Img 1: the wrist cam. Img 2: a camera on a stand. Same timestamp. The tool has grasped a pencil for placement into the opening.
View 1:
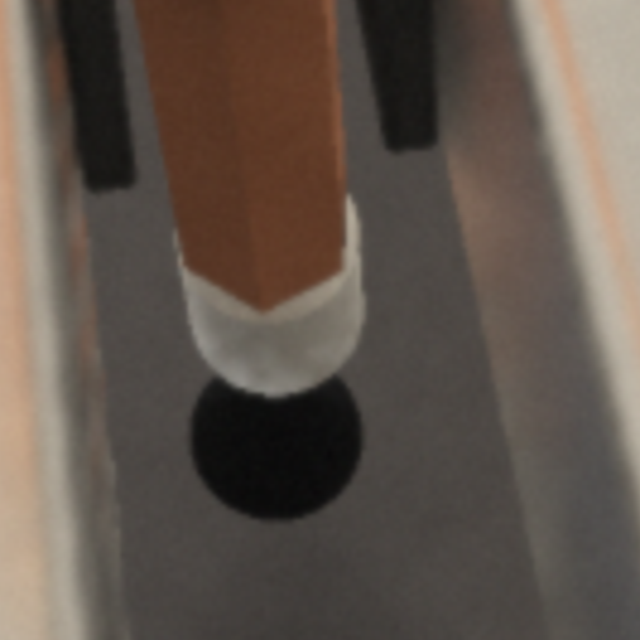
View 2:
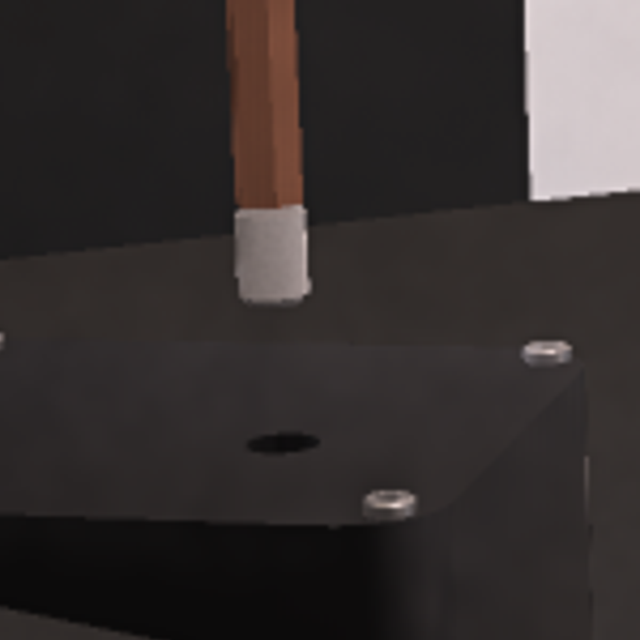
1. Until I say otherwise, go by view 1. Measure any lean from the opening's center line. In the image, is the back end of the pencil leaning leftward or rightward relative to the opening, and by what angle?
Leftward, 1.7°
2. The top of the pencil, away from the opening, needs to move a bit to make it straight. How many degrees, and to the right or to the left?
1.7° to the right
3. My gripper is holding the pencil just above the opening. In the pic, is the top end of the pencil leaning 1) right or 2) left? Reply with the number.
2
